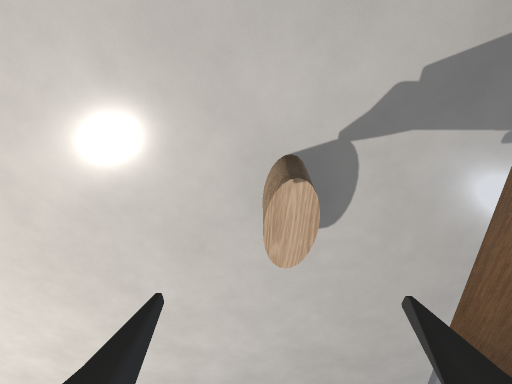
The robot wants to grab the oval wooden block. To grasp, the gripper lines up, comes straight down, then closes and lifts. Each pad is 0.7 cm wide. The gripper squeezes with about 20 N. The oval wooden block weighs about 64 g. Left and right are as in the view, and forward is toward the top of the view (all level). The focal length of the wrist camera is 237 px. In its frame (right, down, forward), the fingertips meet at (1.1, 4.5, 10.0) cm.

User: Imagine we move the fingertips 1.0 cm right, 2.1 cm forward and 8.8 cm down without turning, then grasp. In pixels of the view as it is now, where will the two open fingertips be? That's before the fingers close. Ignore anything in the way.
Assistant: (215, 167) and (360, 168)

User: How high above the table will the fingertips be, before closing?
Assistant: 2.6 cm

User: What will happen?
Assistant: It slips out as the fingers close.

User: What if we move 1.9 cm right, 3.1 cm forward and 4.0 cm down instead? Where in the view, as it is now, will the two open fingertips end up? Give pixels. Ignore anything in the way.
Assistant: (216, 187) and (417, 189)

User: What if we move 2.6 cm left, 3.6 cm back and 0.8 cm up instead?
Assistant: (117, 359) and (332, 363)

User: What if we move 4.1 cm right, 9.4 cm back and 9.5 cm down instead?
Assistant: (259, 273) and (364, 275)

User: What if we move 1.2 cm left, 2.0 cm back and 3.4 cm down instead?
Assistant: (169, 268) and (341, 270)

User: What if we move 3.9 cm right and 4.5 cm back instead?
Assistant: (255, 354) and (453, 357)

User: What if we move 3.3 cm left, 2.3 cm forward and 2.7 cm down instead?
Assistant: (106, 214) and (318, 216)

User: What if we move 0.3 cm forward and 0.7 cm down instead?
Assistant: (167, 279) and (397, 282)

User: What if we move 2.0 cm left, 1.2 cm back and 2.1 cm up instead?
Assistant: (97, 365) and (367, 370)
